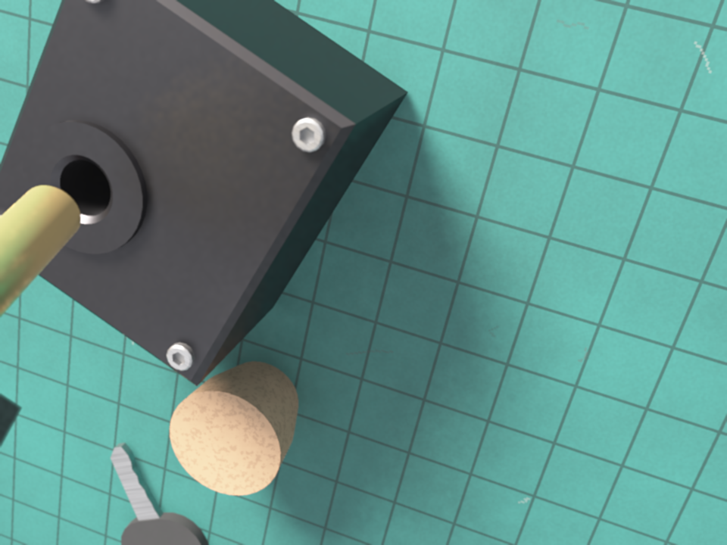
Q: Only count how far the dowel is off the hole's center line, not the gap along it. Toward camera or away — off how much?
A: 6 mm toward the camera.
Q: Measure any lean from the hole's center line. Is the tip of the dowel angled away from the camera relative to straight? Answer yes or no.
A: yes
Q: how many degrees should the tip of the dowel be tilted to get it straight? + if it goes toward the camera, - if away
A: +3°
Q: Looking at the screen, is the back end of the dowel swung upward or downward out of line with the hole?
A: downward
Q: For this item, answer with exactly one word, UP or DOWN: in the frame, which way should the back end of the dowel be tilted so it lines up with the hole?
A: UP
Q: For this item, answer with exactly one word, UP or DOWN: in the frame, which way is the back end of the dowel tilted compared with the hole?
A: DOWN
